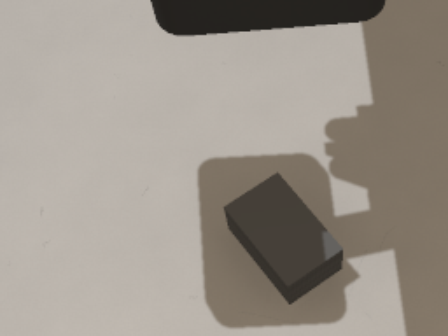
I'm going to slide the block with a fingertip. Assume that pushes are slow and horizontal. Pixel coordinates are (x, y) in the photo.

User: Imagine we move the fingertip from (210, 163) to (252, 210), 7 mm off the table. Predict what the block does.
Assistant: It slides along with almost no turn.
